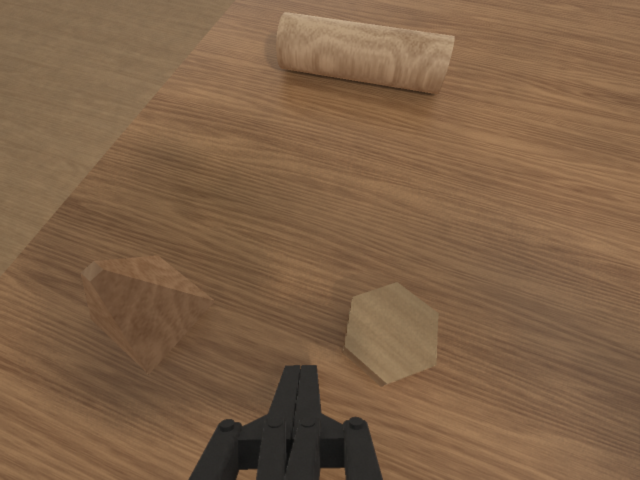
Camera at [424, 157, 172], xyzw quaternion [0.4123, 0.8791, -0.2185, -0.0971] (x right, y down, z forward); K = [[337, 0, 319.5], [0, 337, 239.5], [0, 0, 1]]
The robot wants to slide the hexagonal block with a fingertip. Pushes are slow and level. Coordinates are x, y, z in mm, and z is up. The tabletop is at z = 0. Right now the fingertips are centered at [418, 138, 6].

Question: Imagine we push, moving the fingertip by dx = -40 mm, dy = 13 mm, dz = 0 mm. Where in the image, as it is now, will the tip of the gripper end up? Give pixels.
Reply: [374, 326]

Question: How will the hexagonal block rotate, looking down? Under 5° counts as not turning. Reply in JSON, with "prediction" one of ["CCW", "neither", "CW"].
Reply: {"prediction": "CW"}
